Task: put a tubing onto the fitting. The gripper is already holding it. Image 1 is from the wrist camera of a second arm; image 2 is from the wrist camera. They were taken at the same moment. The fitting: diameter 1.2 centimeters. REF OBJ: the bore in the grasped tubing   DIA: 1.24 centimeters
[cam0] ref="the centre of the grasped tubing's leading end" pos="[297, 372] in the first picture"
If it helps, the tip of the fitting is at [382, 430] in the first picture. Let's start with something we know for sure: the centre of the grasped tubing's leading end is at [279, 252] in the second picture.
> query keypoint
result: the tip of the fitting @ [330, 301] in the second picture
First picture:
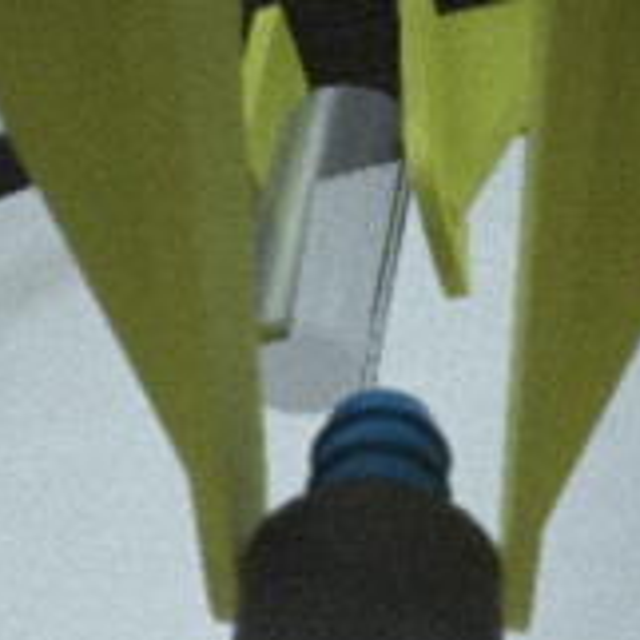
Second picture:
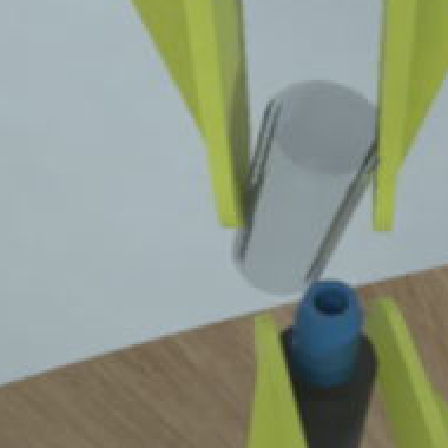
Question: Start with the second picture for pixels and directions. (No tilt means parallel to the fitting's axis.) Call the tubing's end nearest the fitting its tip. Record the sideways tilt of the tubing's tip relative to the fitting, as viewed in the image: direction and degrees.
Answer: Left, 9°

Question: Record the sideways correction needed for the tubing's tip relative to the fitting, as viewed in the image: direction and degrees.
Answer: Right, 9°

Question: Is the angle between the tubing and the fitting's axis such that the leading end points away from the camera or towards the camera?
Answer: away

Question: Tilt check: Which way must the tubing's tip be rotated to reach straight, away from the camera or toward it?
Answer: The tip must be rotated 14° toward the camera.
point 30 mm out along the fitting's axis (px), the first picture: [396, 254]
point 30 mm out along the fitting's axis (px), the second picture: [345, 171]
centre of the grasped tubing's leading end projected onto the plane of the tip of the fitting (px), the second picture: [278, 297]
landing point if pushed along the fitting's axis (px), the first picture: [286, 449]

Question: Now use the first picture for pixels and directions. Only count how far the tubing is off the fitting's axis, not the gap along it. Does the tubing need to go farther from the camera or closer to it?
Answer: Closer to the camera, by 3.2 mm.

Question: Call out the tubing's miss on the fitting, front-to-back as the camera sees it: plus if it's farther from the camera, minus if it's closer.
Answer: +3.2 mm
